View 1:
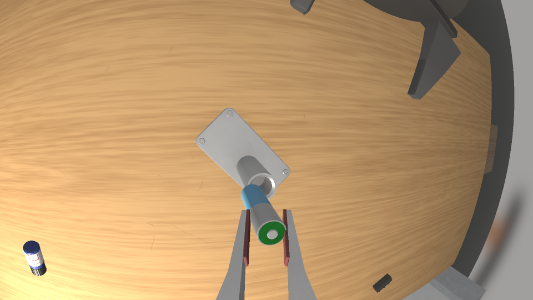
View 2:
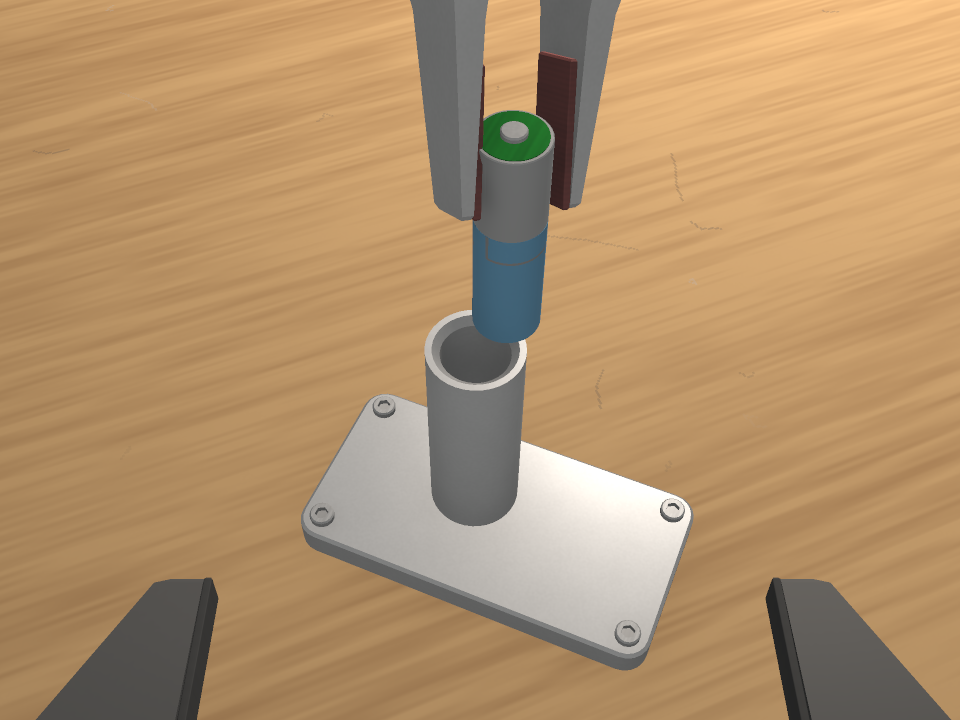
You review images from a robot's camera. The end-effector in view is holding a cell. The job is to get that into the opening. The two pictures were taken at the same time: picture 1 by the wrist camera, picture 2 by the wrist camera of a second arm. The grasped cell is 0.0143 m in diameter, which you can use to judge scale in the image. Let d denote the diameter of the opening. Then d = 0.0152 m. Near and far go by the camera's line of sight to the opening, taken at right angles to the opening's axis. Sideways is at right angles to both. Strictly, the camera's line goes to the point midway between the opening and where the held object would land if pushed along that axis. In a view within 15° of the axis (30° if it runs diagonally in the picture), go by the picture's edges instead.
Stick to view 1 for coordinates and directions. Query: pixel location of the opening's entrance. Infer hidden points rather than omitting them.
[262, 187]
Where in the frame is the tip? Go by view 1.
[251, 194]
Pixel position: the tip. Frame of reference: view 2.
[506, 317]
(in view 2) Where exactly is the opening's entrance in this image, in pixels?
[475, 349]
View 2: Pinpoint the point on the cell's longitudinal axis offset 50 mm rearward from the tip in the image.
[514, 135]
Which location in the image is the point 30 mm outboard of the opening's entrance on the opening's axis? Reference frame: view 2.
[476, 251]
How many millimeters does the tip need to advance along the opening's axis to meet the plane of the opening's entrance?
3.6 mm
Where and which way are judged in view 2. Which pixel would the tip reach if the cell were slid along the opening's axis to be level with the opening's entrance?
[505, 328]
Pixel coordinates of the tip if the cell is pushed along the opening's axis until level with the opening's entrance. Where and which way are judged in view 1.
[250, 192]
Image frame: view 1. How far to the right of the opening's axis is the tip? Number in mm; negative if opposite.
-8.3
